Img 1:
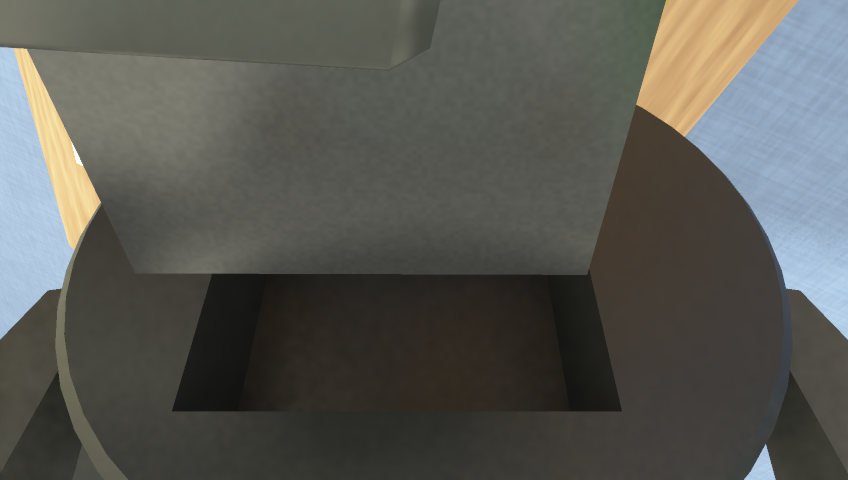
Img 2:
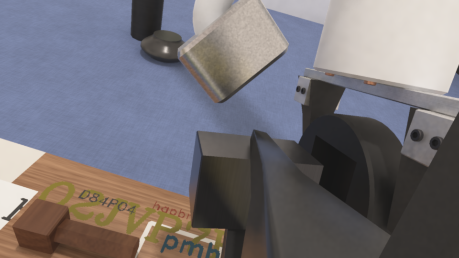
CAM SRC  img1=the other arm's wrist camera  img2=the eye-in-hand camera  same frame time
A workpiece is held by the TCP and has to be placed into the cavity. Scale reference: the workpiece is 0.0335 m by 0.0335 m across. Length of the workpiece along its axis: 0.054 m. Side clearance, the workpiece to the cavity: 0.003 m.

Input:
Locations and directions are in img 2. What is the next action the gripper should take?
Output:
It's lined up and straight, so slide it straight in.
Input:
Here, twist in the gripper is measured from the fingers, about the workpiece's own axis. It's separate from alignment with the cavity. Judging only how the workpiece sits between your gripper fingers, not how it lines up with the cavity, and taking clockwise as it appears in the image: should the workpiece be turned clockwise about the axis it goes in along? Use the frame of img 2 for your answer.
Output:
Yes
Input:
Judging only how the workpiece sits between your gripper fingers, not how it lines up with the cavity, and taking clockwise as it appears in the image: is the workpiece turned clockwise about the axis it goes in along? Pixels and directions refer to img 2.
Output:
No
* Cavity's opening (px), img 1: (402, 247)
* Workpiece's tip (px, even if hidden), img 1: (373, 139)
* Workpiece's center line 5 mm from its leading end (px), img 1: (370, 93)
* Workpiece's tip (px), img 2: (300, 182)
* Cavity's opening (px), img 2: (324, 182)
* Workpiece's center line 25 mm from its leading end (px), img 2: (253, 179)
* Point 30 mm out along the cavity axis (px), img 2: (270, 178)
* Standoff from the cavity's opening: 14.5 mm
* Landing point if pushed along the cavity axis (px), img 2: (326, 184)
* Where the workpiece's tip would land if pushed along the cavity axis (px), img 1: (381, 247)
